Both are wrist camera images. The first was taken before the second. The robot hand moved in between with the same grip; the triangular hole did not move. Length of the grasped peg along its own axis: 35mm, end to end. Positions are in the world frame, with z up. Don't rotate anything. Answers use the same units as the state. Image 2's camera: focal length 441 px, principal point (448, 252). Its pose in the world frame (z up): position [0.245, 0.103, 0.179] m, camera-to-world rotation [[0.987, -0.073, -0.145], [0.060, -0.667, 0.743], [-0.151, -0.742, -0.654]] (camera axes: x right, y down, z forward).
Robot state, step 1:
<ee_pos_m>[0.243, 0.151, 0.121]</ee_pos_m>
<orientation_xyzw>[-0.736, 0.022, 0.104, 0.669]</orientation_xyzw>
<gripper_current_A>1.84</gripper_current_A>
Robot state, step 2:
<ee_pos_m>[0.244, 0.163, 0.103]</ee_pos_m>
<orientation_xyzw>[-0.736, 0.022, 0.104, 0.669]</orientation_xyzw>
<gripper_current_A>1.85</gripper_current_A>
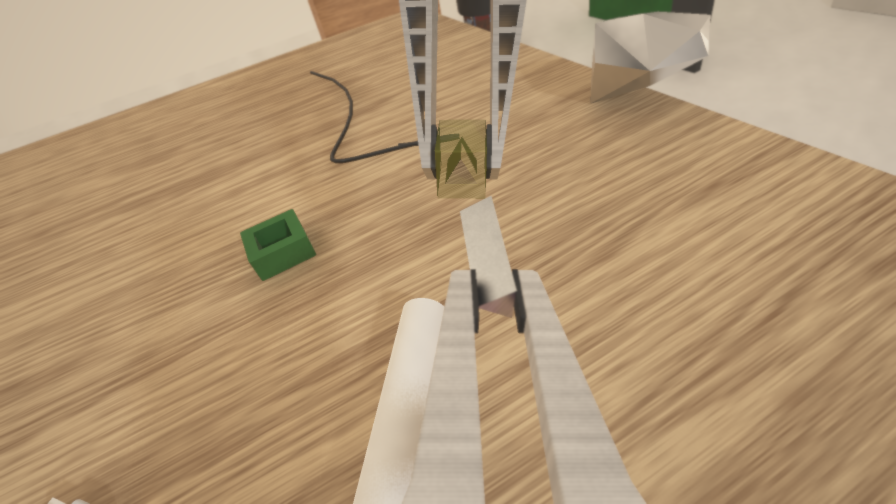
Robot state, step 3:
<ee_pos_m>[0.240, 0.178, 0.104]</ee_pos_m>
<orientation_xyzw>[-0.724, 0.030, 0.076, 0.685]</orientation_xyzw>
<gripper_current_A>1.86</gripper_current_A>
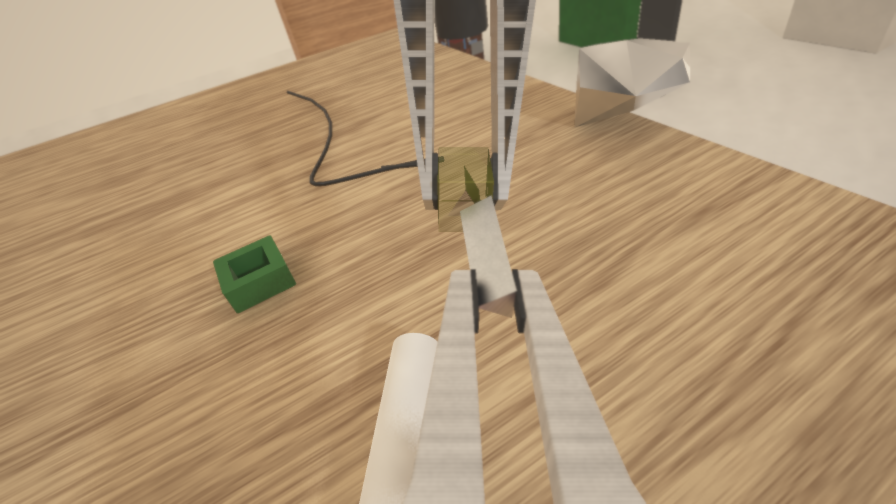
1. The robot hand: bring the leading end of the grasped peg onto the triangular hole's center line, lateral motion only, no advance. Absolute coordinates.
[0.236, 0.178, 0.102]
